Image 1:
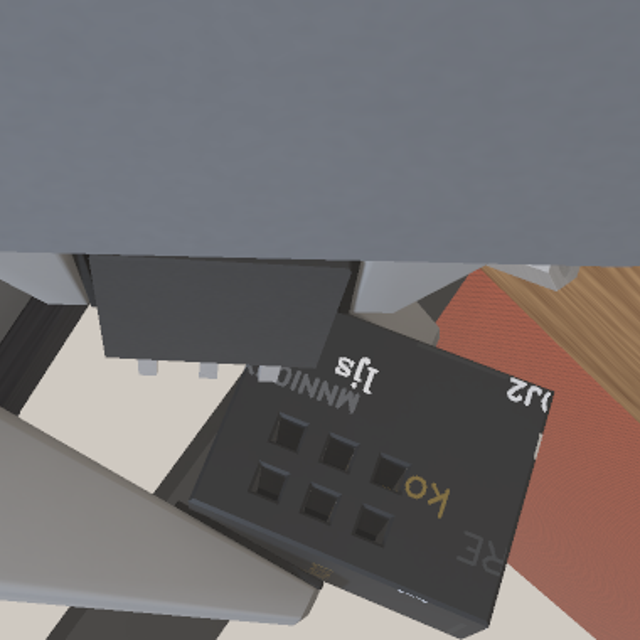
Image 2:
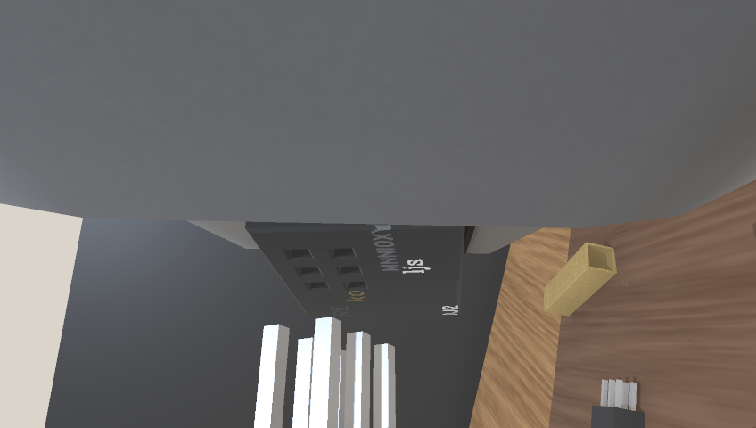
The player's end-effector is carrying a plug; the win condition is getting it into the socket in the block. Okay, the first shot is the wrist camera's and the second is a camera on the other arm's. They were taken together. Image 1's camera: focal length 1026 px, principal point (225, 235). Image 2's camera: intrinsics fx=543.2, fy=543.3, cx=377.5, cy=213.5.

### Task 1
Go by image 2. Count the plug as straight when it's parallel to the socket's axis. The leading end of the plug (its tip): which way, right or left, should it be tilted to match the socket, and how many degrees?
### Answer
Right, 2°
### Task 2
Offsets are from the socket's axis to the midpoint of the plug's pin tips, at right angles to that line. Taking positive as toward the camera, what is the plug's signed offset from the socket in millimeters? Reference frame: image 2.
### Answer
+22.4 mm
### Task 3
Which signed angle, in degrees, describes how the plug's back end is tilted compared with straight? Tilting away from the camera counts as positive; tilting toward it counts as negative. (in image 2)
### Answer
+2°
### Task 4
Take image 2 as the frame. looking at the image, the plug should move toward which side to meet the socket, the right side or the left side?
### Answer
the left side
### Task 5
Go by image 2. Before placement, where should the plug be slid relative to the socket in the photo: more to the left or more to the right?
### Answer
It should be slid more to the left.
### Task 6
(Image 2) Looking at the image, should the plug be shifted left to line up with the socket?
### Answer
Yes
